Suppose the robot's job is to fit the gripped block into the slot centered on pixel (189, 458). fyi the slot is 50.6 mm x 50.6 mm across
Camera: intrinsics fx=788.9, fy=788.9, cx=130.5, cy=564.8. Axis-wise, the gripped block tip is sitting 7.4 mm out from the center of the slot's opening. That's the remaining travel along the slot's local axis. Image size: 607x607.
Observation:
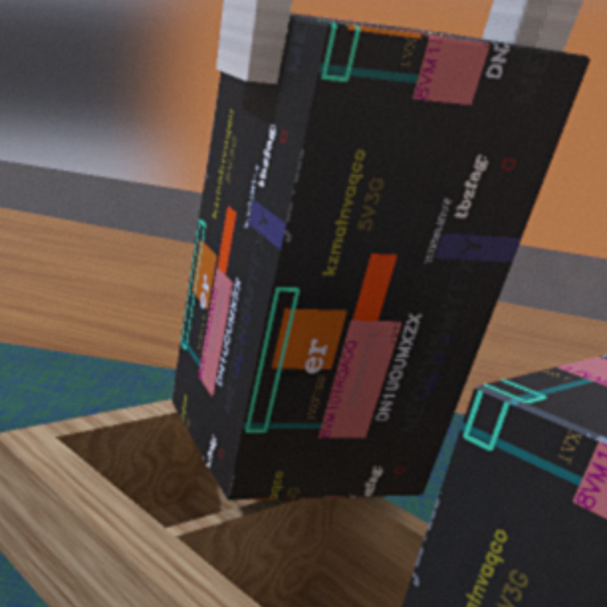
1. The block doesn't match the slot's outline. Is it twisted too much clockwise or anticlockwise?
clockwise
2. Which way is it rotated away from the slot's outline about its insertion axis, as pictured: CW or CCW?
CW
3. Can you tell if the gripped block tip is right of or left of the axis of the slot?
right
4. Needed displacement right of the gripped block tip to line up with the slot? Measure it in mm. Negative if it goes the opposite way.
-23.9
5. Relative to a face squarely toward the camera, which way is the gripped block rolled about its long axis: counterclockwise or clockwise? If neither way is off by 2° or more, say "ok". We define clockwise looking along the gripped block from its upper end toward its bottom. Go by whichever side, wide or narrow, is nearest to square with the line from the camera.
counterclockwise
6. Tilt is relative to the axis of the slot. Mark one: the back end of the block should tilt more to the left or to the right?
left
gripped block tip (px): (288, 447)
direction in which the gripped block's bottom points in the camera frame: [-0.11, 0.80, 0.59]
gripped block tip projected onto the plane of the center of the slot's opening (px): (283, 473)
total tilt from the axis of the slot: 3°
